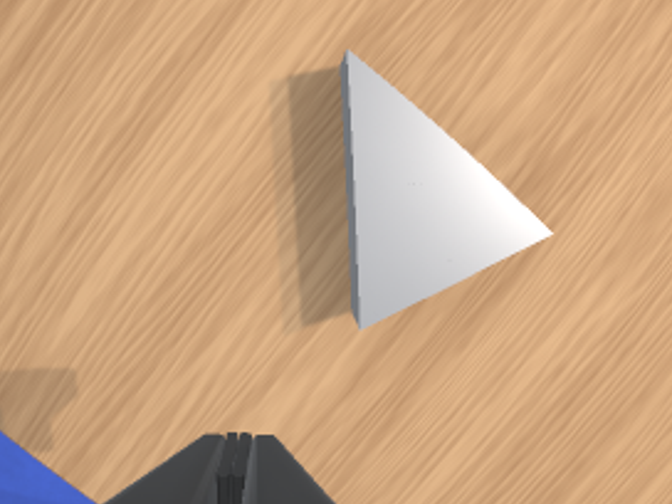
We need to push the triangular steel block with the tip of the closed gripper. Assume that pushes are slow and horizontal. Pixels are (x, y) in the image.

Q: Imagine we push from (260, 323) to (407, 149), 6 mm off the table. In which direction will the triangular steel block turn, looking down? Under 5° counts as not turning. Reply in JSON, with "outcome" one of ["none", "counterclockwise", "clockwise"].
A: {"outcome": "clockwise"}
